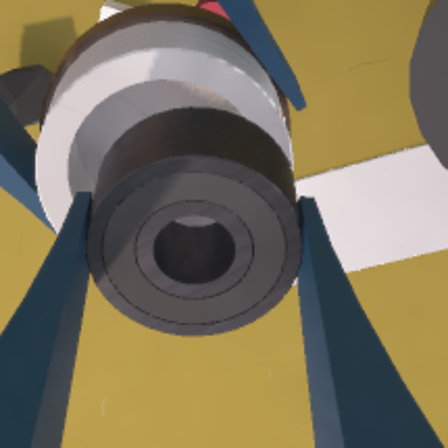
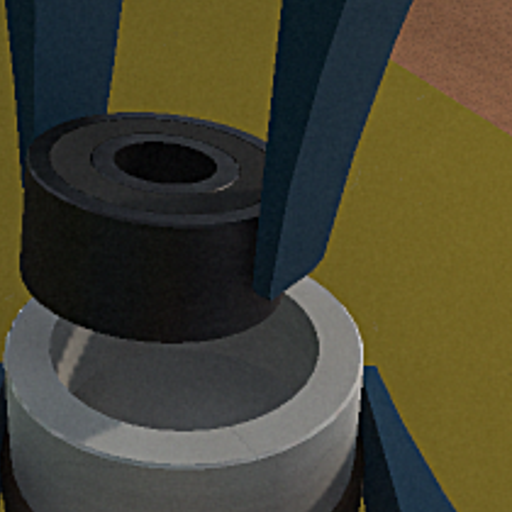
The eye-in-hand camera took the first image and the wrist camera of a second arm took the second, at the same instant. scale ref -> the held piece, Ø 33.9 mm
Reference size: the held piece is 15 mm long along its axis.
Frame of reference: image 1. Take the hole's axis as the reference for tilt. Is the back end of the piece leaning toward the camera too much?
No
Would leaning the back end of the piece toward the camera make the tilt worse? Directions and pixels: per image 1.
No
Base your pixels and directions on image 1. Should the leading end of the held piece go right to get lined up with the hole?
no
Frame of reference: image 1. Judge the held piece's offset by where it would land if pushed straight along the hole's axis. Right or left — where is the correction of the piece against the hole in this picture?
Left
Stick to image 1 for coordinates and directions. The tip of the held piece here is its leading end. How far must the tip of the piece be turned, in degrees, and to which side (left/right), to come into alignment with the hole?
2 degrees, left
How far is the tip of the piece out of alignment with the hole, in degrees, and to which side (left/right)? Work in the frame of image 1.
2 degrees, right
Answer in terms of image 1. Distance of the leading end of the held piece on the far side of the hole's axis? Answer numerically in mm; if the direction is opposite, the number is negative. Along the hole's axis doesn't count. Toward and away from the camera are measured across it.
+0.5
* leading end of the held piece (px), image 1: [195, 194]
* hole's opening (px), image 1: [165, 170]
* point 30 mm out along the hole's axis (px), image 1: [162, 261]
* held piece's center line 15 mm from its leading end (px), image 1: [194, 250]
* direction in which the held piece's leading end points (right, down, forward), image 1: [-0.01, -0.36, 0.93]
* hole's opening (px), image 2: [184, 338]
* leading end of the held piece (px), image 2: [153, 269]
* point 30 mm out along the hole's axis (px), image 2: [187, 130]
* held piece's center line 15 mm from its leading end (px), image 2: [165, 162]
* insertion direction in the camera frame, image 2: [-0.02, 0.90, 0.44]
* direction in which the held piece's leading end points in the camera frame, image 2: [-0.12, 0.93, 0.36]
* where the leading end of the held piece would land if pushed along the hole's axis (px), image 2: [153, 322]
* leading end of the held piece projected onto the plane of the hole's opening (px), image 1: [195, 172]
